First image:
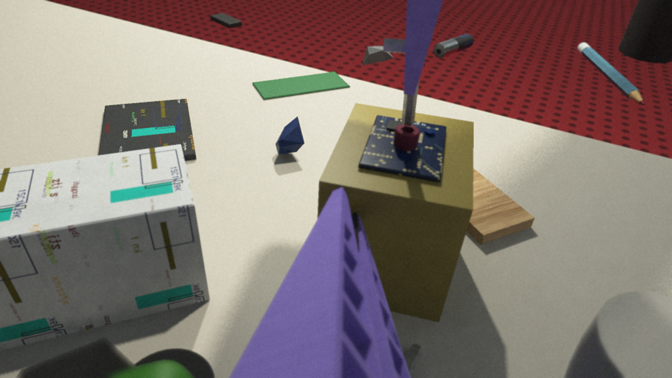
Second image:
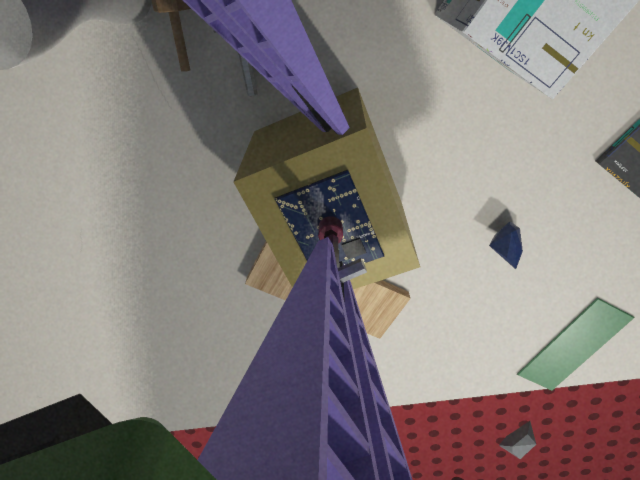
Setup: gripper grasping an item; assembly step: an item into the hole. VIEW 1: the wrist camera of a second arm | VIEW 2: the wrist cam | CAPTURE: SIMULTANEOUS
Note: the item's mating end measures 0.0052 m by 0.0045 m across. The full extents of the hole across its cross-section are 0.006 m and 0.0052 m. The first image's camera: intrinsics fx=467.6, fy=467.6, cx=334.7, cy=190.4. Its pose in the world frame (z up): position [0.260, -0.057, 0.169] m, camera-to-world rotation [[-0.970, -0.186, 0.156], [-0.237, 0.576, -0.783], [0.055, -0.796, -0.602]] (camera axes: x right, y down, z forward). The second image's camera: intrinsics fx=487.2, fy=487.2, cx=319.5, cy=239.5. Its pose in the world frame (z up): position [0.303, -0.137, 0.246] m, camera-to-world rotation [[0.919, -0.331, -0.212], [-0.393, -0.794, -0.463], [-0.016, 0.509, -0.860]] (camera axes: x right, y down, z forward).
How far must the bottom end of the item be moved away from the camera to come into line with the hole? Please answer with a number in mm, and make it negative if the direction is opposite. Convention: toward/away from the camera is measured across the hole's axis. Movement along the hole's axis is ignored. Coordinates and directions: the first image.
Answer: -1
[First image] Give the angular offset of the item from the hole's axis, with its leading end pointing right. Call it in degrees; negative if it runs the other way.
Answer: 3
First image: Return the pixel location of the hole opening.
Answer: (407, 129)
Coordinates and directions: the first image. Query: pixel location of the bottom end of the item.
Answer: (407, 123)
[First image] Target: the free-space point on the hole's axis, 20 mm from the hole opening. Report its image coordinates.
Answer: (415, 84)
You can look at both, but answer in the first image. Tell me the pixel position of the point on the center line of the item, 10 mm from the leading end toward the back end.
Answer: (409, 102)
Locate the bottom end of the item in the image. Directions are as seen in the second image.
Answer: (332, 239)
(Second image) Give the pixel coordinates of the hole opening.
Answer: (330, 235)
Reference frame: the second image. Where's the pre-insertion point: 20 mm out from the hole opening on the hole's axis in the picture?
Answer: (330, 262)
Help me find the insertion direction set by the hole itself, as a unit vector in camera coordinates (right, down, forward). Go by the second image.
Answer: [0.02, -0.51, 0.86]
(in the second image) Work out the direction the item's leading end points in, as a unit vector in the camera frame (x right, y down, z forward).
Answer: [0.02, -0.40, 0.92]
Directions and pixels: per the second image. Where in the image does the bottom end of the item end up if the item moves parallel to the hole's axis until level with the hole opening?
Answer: (332, 236)
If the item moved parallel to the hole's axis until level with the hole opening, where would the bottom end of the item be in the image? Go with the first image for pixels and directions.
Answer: (406, 128)
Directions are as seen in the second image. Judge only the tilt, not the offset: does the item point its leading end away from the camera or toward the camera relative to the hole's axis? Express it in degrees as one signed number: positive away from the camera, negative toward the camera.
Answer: 7
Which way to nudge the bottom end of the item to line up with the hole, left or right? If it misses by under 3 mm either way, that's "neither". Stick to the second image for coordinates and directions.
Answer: neither
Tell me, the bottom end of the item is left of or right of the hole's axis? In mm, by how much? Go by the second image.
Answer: Right, 1 mm
